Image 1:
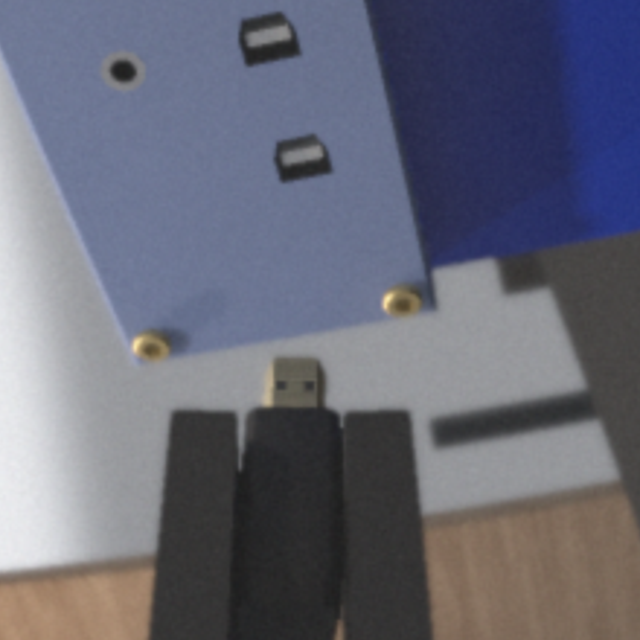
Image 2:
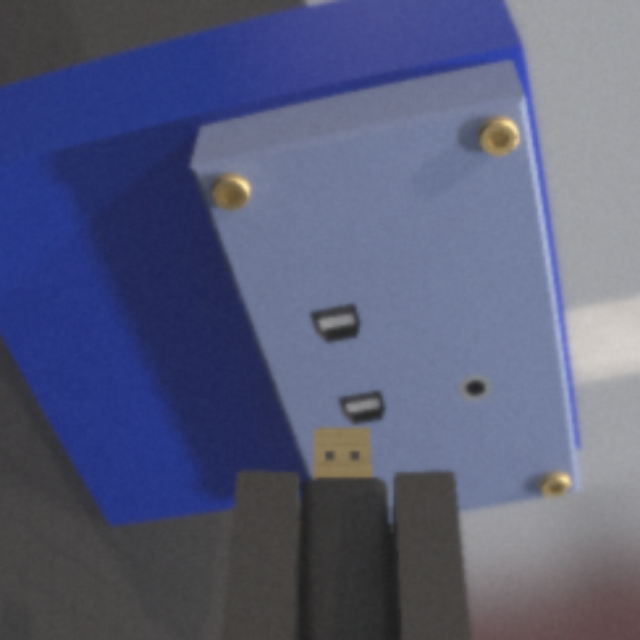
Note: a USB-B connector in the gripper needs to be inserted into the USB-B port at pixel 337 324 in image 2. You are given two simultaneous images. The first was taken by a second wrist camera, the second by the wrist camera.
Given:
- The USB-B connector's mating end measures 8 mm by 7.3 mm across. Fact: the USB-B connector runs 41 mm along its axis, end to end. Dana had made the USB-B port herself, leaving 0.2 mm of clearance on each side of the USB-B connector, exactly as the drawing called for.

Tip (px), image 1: (296, 376)
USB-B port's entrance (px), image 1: (301, 158)
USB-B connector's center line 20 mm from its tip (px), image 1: (291, 490)
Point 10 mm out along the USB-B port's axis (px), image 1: (302, 195)
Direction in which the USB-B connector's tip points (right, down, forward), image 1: [0.03, -0.58, 0.81]
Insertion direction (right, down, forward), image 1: [0.00, -0.61, 0.80]
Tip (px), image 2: (341, 444)
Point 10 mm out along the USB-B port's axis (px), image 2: (336, 359)
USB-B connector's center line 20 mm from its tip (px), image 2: (345, 552)
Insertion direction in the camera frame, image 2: [0.00, -0.61, 0.80]
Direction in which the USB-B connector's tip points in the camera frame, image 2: [-0.03, -0.63, 0.78]
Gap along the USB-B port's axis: 39 mm
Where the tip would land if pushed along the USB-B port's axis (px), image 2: (342, 286)
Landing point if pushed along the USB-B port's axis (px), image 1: (295, 202)

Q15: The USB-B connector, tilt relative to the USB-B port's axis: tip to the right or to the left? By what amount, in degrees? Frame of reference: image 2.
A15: Left, 2 degrees

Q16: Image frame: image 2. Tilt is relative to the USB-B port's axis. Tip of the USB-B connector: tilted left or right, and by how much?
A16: Left by 2°

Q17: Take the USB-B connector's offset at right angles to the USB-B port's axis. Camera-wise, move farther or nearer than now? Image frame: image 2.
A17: Farther

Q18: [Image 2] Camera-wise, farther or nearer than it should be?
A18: Nearer

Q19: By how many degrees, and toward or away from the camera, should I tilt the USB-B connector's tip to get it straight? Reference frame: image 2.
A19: 2 degrees, away from the camera.

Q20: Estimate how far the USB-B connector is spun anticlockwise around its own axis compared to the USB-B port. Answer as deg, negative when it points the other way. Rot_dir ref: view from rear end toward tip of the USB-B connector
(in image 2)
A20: -14

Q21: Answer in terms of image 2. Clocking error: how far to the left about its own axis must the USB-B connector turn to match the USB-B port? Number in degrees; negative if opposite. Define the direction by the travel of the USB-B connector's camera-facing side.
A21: 14

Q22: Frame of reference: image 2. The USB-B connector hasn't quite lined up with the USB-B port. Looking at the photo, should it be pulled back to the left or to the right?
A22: It should be pulled back to the left.

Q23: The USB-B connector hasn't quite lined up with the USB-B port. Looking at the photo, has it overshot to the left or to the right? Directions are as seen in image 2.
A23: It has overshot to the right.

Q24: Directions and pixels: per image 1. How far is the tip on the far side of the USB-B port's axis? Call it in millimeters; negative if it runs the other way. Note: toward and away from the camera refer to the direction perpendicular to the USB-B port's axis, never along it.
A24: 8

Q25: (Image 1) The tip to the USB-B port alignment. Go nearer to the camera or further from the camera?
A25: Nearer
